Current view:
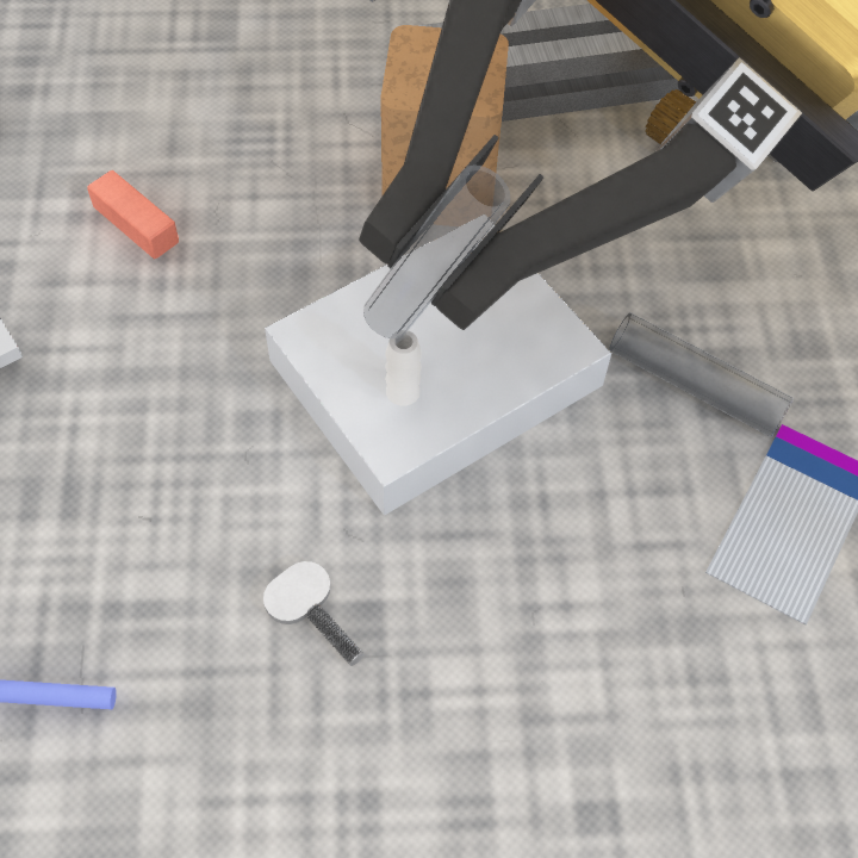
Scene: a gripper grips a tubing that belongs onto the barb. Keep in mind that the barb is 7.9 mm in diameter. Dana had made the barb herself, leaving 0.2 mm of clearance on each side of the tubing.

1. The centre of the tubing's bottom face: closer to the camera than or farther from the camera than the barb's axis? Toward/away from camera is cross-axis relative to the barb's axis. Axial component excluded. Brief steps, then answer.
Leading end at [385, 318], barb at [403, 341]
Gap along the axis ≈ 5.0 mm
Pushed straight on, it lands at [386, 331]
Its miss has a component of 9.8 px farther from the camera
Scale that way ≈ 3.83 px/mm
Offset = 9.8 / 3.83 = 2.6 mm
Final answer: Farther
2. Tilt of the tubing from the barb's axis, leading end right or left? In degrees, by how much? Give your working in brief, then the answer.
Leading end at [385, 318]
30 mm back along its center line: [451, 233]
If it were straight, that would be at [384, 224]
The difference has a component of 66.6 px right
At about 5.24 px/mm, that's 66.6 / 5.24 = 12.7 mm
Its tail end leans asin(12.7 / 30) = 25° that way, so its leading end points left
Final answer: Left, 25 degrees
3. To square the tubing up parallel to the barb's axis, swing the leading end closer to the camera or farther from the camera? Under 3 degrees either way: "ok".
ok
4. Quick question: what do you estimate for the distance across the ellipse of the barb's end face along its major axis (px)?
29 px
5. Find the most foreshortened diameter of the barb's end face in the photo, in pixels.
23 px
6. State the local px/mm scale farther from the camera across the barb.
3.9
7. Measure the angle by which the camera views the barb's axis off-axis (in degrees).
35 degrees
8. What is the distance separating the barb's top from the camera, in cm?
25.8 cm
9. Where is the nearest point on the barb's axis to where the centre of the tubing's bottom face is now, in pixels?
[403, 327]
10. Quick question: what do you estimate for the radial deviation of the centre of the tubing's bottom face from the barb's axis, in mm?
4.5 mm
